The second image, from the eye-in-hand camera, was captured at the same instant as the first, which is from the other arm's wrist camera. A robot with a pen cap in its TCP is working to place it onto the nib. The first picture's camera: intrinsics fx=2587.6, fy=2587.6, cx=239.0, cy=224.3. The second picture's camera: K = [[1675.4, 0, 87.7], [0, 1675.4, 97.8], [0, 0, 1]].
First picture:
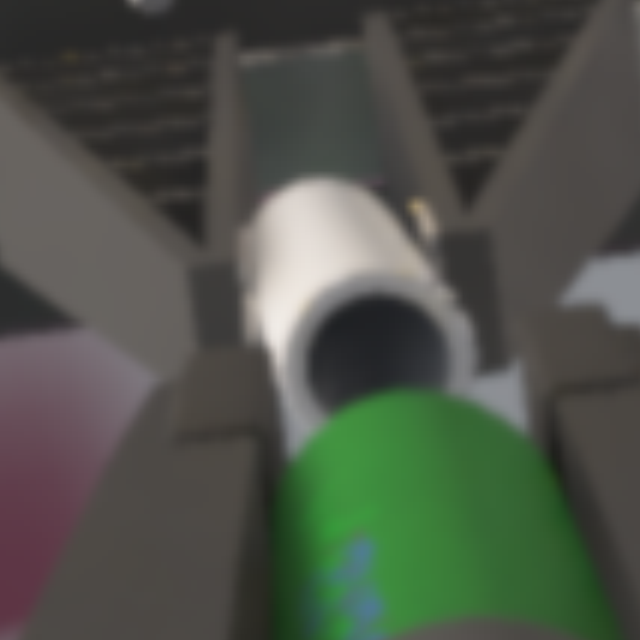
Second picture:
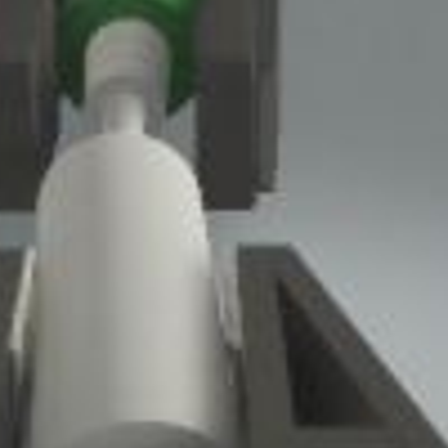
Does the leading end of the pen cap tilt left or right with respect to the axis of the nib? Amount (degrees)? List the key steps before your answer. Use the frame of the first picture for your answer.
Leading end at (378, 364)
30 mm back along its center line: (338, 287)
If it were straight, that would be at (360, 283)
The difference has a component of 22.3 px left
At about 12.31 px/mm, that's 22.3 / 12.31 = 1.8 mm
Its rear end leans asin(1.8 / 30) = 3° that way, so its leading end points right
=> Right, 3°
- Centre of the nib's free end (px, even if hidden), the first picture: (393, 422)
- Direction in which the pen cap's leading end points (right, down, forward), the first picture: [0.06, 0.16, -0.99]
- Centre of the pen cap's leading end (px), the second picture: (119, 204)
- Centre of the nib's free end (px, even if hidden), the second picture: (121, 153)
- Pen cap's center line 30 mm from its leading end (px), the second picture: (132, 394)
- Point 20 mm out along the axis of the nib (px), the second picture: (114, 252)
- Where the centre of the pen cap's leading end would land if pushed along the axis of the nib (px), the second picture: (123, 143)
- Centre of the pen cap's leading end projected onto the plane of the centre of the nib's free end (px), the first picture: (387, 408)
